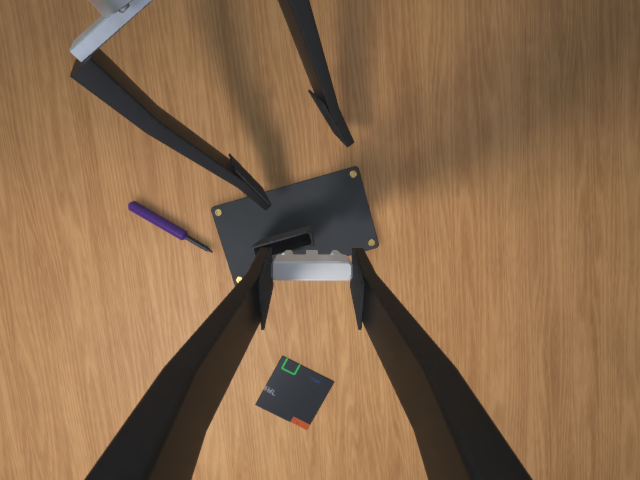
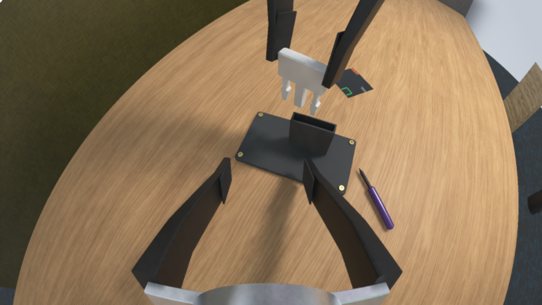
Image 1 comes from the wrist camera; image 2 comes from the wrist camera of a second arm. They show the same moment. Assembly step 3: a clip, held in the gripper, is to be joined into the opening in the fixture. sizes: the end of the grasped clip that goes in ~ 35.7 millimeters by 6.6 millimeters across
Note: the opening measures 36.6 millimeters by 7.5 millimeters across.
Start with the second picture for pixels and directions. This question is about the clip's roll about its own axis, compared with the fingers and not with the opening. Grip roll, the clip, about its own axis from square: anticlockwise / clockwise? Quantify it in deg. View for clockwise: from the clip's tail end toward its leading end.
0°

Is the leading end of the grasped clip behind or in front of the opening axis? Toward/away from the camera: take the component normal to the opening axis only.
behind

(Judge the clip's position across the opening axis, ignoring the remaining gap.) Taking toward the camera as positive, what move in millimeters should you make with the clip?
12.1 mm

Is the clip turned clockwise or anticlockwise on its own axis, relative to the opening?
clockwise

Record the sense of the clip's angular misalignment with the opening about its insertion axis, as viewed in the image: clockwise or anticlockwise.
clockwise

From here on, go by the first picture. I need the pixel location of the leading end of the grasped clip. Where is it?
[311, 255]

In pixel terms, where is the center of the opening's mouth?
[282, 246]

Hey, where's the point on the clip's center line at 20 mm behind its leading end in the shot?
[311, 260]

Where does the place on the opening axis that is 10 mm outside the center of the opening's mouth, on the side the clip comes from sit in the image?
[281, 248]

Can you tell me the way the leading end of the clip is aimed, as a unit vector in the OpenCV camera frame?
[-0.02, -0.11, 0.99]

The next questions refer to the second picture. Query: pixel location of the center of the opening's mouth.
[313, 122]

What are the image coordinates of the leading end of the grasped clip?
[299, 104]

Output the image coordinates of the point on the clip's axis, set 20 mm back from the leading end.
[301, 88]

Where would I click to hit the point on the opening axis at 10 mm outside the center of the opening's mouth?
[315, 114]

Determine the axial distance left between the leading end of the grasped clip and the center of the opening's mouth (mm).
4.8 mm

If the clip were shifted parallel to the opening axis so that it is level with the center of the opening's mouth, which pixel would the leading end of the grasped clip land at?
[298, 108]

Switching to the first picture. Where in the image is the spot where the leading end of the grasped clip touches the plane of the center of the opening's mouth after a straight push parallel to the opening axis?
[311, 254]

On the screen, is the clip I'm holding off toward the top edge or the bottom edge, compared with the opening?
bottom

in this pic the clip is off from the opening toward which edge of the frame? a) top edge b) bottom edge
b
